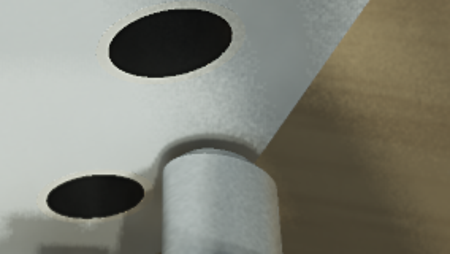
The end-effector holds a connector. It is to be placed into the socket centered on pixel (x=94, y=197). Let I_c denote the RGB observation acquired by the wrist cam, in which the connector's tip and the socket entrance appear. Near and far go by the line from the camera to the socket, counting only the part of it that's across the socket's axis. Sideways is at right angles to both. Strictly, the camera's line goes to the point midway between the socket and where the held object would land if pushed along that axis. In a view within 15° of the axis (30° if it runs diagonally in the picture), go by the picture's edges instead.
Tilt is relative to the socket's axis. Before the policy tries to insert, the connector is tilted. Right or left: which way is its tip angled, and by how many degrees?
Right, 16 degrees

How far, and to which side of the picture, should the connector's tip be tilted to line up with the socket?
16° to the left

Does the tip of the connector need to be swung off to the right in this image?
No.

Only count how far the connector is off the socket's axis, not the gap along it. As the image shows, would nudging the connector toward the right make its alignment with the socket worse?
Yes

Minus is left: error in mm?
13.3 mm

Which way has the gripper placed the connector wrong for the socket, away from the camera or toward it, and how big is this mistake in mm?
Toward the camera, 7.9 mm.

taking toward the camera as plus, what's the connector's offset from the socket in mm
+7.9 mm

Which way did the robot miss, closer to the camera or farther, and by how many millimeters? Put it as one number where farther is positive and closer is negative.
-7.9 mm
